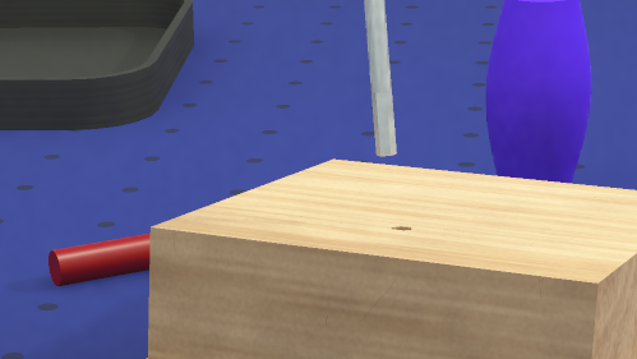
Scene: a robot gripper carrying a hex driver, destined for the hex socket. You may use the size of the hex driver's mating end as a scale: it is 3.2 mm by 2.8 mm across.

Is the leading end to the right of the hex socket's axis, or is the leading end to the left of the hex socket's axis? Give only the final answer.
left
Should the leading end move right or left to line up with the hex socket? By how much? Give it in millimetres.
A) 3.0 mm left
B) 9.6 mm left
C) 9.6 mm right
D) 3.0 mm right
D
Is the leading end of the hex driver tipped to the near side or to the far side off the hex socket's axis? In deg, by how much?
near side, 3°
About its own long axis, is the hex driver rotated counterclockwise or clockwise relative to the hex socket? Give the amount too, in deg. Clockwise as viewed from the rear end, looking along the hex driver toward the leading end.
Hard to tell from this view: somewhere between 8° clockwise and 21° counterclockwise. I'd look again from closer, or from another side.
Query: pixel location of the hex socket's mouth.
(401,227)
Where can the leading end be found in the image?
(386,155)
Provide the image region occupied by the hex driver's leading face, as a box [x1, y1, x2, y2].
[376, 153, 396, 156]
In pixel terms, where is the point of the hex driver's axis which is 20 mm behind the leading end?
(376,26)
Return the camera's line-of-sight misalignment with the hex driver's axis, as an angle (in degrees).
84°
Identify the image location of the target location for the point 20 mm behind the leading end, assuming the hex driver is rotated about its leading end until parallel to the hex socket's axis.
(393,26)
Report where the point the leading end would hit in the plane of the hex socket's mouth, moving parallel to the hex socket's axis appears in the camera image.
(382,226)
